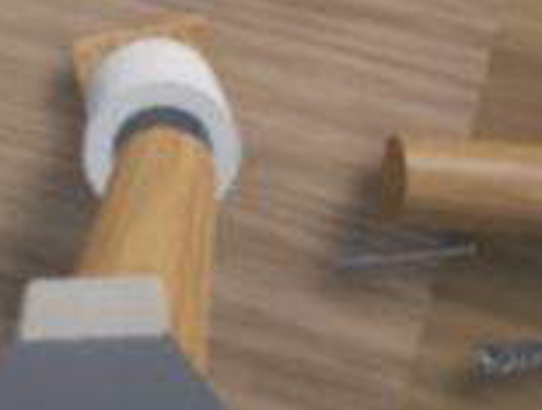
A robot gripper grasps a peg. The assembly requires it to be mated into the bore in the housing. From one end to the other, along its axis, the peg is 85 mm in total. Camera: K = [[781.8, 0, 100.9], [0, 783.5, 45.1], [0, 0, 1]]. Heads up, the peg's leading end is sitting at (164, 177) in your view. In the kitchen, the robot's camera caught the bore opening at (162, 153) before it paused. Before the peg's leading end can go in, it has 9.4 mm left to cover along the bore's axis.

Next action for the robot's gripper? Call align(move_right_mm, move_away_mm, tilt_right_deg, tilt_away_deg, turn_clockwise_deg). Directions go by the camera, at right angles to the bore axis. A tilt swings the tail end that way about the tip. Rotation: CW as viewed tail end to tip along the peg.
align(0.3, -1.0, 10, 0, 0)
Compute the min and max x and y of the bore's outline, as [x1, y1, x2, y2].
[110, 104, 214, 201]
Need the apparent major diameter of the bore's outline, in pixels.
104
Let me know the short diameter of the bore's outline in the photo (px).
96
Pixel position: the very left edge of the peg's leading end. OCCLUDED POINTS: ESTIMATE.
(113, 181)
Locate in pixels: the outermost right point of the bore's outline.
(213, 145)
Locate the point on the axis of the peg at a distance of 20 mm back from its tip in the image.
(153, 227)
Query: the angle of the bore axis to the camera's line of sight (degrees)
23
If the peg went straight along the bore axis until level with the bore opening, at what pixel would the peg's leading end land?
(161, 158)
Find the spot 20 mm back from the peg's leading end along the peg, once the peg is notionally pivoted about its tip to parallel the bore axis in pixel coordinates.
(172, 225)
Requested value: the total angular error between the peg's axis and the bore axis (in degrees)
10
